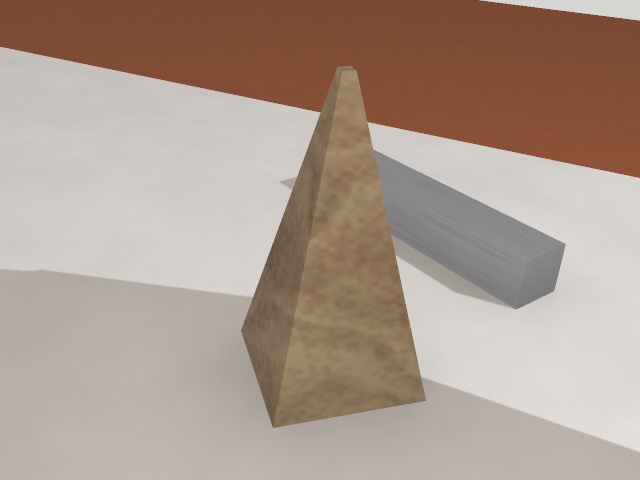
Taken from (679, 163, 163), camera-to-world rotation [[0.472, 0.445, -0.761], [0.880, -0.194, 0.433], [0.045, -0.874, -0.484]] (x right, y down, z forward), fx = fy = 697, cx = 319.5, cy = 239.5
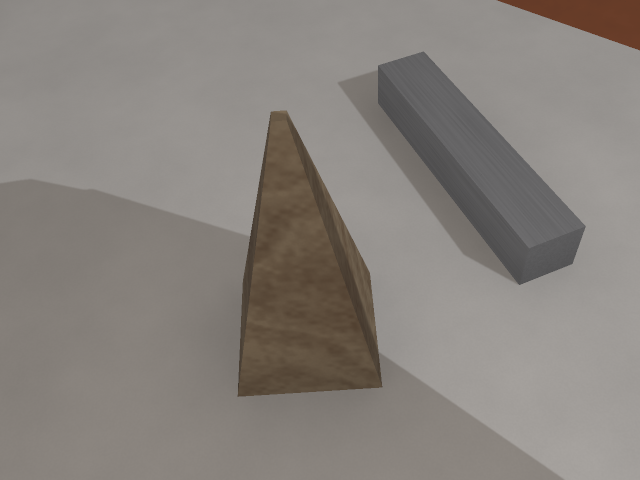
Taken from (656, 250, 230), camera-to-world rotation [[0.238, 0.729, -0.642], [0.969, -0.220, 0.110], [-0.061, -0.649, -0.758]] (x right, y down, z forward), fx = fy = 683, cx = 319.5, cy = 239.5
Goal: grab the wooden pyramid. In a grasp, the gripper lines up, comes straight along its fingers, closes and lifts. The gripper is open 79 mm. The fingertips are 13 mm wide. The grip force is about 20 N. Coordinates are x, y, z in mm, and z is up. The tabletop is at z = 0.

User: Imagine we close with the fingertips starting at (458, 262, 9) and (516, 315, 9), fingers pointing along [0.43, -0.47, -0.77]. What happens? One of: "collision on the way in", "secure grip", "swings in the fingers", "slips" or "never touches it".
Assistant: slips
